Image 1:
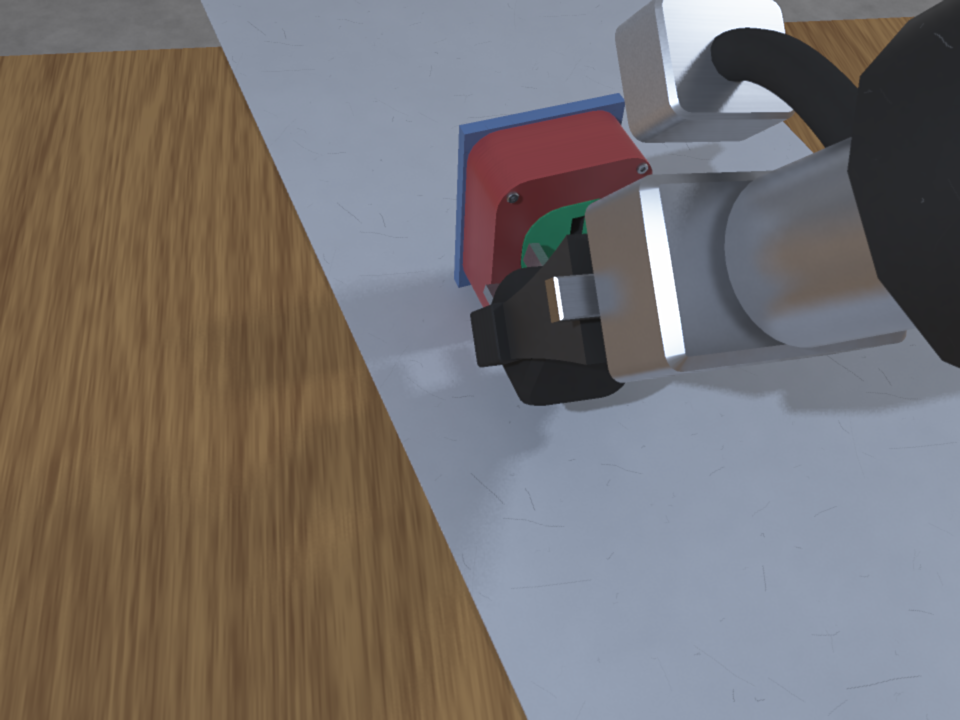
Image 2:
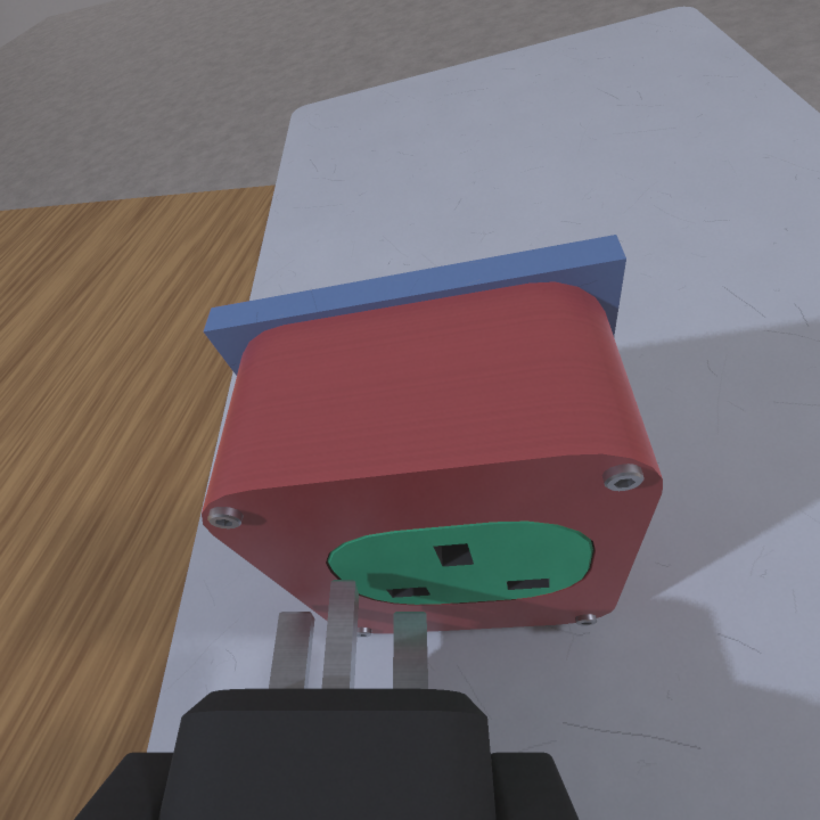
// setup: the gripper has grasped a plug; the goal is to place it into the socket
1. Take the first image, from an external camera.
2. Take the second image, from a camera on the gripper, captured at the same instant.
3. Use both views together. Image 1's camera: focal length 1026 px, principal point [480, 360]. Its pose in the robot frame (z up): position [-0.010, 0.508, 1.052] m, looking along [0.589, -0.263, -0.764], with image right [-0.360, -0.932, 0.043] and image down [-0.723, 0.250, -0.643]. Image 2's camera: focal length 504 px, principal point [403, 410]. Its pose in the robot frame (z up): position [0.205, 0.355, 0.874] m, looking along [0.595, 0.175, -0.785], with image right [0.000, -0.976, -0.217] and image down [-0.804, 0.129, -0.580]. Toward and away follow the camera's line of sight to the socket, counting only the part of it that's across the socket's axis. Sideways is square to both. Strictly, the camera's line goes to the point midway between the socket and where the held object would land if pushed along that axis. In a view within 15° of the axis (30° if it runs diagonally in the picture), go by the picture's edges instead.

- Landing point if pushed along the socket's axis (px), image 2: [350, 587]
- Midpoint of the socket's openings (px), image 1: [574, 241]

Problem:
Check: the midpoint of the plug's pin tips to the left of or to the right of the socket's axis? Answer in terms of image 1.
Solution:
Left

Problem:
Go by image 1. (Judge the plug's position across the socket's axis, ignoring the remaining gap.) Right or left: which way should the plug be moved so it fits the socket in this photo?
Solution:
right
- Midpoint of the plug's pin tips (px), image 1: [524, 265]
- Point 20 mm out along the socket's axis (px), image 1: [597, 277]

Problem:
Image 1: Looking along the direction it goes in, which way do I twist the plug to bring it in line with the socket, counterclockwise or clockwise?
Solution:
Twist it 13° counterclockwise.

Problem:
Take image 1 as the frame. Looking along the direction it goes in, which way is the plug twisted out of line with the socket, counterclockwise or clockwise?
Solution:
It's twisted 13° clockwise out of line.
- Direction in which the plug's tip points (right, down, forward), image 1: [-0.36, -0.72, 0.59]
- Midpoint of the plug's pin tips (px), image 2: [349, 599]
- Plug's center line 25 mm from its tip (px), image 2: [338, 769]
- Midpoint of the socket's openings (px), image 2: [460, 571]
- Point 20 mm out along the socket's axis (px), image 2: [469, 707]
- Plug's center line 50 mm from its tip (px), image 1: [581, 364]
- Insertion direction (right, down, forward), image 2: [0.00, -0.80, 0.59]
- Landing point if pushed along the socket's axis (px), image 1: [522, 262]
